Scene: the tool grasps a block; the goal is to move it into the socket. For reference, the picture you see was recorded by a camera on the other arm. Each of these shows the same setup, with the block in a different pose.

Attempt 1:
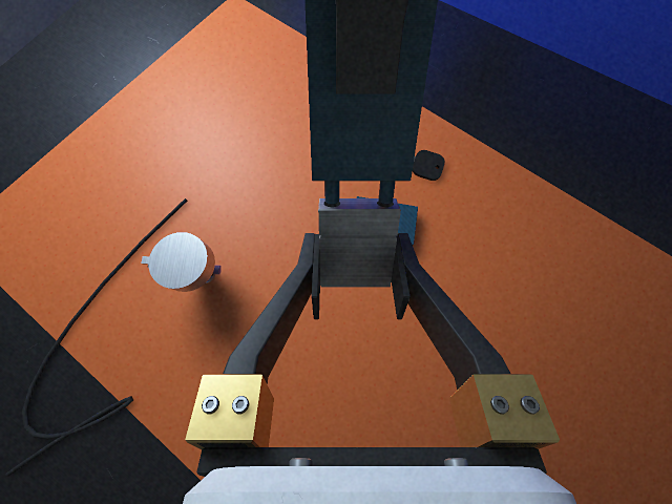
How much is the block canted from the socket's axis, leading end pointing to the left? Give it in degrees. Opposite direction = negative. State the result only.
0
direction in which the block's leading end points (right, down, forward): [0.00, 0.83, 0.56]

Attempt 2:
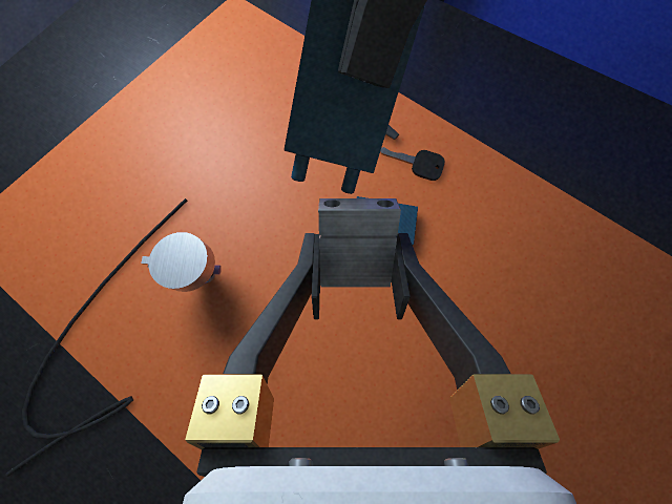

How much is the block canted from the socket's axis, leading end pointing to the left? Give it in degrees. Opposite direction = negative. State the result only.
14
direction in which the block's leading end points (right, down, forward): [-0.25, 0.89, 0.39]

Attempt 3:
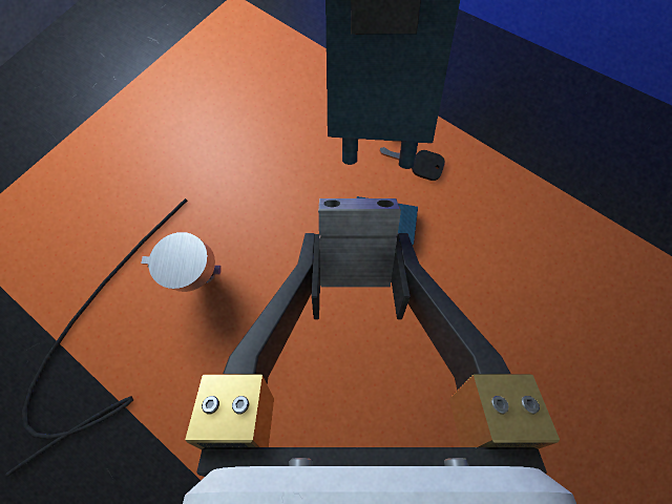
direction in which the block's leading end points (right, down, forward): [0.00, 0.80, 0.60]

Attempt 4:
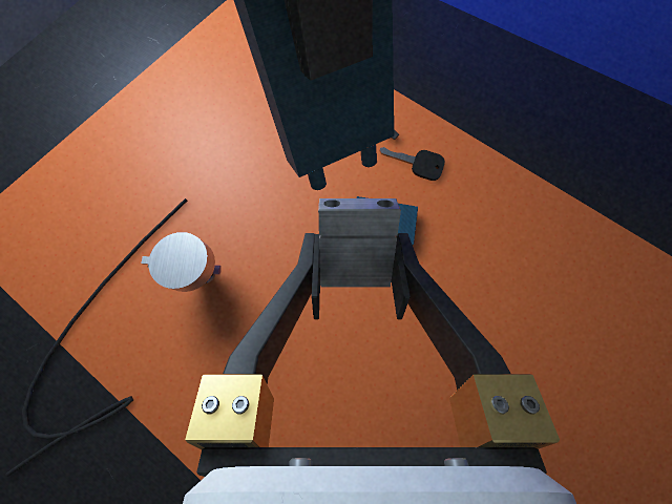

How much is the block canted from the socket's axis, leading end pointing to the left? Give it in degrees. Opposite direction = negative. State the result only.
-8
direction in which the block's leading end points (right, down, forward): [0.17, 0.62, 0.76]

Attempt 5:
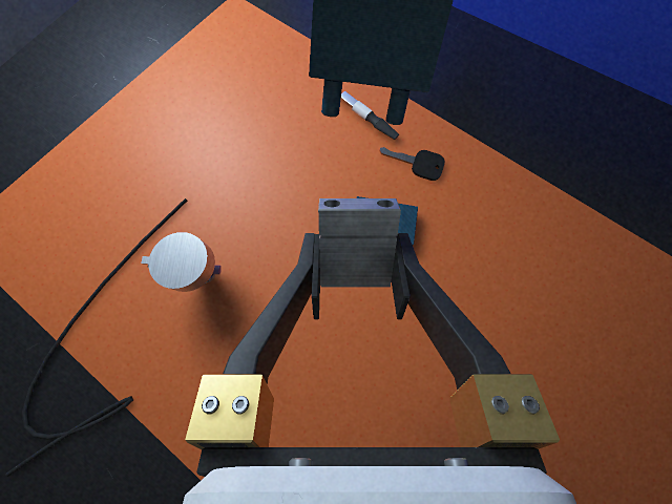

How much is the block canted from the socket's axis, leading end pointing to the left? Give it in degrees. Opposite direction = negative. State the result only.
7
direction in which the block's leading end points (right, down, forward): [-0.11, 0.81, 0.57]
